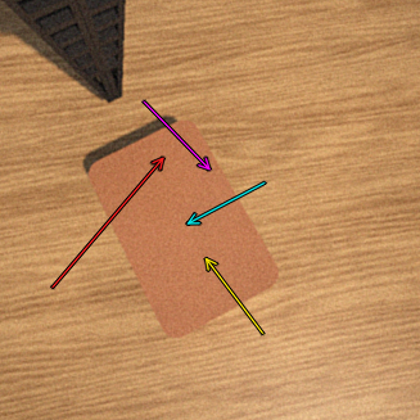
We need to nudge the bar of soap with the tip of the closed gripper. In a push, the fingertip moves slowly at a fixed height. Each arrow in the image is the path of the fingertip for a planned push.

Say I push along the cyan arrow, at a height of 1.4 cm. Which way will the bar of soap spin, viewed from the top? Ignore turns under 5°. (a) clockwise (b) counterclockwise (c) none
c
